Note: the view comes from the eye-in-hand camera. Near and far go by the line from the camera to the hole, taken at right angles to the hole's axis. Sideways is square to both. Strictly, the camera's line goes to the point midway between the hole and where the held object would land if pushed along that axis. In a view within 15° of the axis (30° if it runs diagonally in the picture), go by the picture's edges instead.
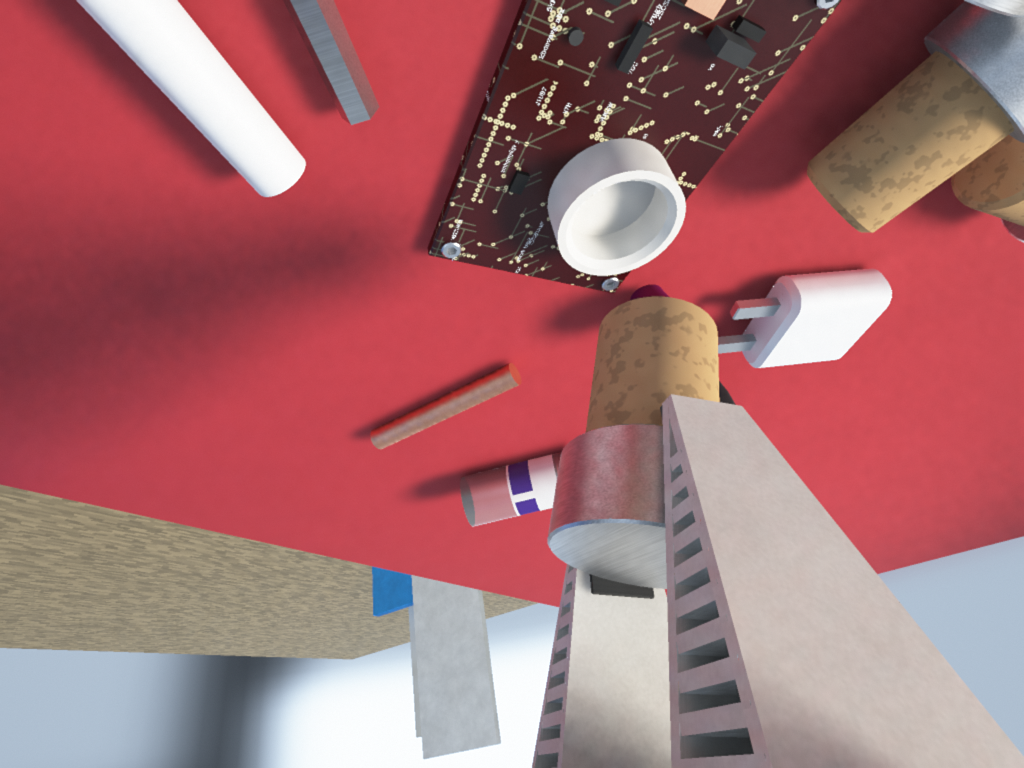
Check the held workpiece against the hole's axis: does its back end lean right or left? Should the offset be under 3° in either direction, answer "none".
Left

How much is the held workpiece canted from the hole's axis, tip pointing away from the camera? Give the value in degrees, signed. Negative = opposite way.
9.1

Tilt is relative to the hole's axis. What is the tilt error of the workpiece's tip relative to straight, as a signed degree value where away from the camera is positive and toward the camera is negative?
+9.1°

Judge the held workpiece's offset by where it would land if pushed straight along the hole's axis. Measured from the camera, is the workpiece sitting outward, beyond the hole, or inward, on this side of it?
Inward

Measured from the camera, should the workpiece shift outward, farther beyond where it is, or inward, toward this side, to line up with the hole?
Outward

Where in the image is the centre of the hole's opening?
(621, 228)

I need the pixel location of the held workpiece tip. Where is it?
(656, 330)

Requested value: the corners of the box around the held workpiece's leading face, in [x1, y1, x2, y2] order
[608, 296, 708, 360]

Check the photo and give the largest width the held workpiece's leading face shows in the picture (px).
100 px

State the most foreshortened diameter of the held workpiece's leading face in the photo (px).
63 px

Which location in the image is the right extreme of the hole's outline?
(669, 205)

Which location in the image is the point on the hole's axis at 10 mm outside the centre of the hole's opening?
(631, 252)

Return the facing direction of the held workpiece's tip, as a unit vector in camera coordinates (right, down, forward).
[0.19, -0.82, 0.55]

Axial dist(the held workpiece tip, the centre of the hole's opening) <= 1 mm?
No

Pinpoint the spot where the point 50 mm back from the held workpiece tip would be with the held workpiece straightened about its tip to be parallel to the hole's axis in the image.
(737, 530)
